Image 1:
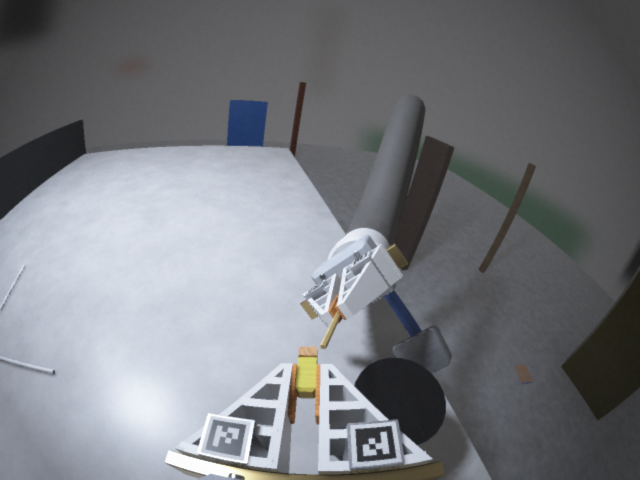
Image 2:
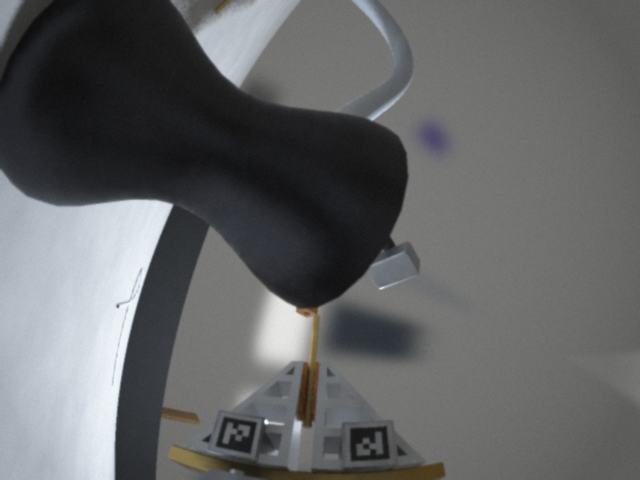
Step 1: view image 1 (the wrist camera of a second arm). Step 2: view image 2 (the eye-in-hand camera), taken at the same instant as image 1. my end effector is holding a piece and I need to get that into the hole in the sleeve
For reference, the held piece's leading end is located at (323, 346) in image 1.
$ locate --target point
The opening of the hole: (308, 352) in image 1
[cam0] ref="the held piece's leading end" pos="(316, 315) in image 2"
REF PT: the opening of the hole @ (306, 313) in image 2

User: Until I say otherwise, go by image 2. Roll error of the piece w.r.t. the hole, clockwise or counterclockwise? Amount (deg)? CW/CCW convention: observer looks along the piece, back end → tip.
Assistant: Unclear from this view: somewhere between 29 deg clockwise and 9 deg counterclockwise. I'd look again from closer, or from another side.
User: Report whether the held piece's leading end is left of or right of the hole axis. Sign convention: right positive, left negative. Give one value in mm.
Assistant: 5.7
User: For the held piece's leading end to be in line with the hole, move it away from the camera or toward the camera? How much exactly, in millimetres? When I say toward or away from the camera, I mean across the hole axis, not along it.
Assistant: away, 4.2 mm
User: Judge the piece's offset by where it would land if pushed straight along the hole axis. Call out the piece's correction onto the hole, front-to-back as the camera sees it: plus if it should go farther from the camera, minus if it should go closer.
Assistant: +4.2 mm
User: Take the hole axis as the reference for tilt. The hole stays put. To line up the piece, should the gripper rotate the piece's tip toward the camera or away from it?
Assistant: Rotate the tip 22° toward the camera.
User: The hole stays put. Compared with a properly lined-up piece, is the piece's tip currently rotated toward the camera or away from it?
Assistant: The tip is rotated 22° away from the camera.
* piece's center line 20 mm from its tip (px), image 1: (332, 327)
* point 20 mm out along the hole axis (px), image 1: (310, 323)
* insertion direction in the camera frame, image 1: [-0.01, 0.46, -0.89]
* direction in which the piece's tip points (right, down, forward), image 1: [-0.27, 0.19, -0.94]
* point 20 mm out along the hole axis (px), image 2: (303, 346)
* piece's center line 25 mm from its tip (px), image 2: (313, 352)
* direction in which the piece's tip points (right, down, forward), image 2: [0.05, -0.46, 0.89]
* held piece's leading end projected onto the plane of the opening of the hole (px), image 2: (317, 311)
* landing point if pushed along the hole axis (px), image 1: (323, 351)
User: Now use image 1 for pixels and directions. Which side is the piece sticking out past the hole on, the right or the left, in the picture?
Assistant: right
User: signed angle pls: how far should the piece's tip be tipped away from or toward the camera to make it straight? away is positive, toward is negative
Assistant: +15°
